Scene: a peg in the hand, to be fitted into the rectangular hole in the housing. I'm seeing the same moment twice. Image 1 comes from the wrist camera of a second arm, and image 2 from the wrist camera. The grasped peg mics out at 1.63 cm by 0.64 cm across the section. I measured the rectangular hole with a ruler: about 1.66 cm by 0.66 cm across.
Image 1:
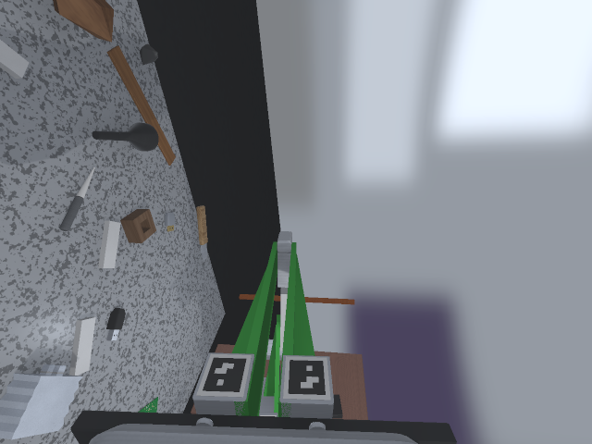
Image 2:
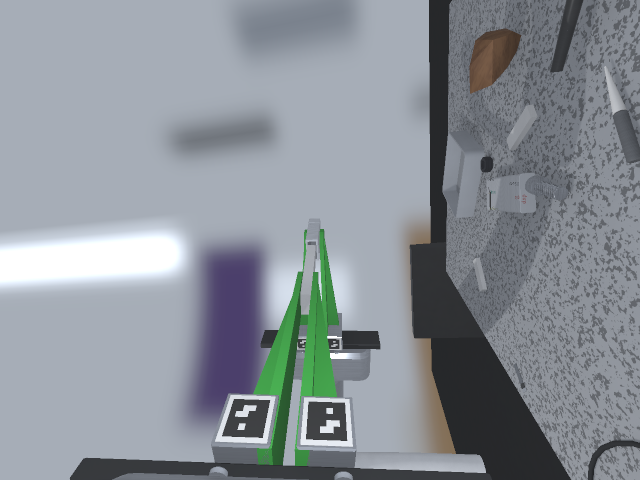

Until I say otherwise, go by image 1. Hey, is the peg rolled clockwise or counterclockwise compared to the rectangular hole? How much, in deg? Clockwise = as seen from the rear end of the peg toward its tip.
3° clockwise
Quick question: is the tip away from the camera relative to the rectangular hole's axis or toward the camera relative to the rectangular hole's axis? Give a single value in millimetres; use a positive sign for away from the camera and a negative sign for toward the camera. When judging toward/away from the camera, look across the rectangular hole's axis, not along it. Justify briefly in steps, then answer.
Image 1: tip at (285,287), rectangular hole at (285,280)
Image 2: tip at (311,254), rectangular hole at (312,250)
Let g be the gap along the axis, d the offset away from image 1's camera, and s the offset to the right in image 1
s ≈ 0.1 mm
In image 1 it looks 5.4 mm out along the axis: 0.85 g - 0.52 d = 5.4
In image 2 it looks 2.8 mm out along the axis: 0.57 g - 0.82 d + 0.09 s = 2.8
Solving: g = 7.4 mm, d = 1.8 mm
Answer: 1.8
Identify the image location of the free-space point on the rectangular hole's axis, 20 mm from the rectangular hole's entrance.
(284,303)
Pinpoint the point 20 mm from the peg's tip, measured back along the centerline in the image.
(284,309)
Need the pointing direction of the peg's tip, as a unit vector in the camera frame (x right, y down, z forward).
[0.03, -0.94, -0.33]
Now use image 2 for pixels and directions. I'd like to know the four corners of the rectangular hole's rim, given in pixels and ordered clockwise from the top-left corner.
(307,241), (316,241), (317,259), (308,259)
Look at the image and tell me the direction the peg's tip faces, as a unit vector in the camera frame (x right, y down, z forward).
[0.04, -0.52, 0.86]
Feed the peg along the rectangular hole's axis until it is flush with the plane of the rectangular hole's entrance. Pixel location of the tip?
(312,248)
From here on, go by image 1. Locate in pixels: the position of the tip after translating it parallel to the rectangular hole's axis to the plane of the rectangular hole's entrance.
(285,279)
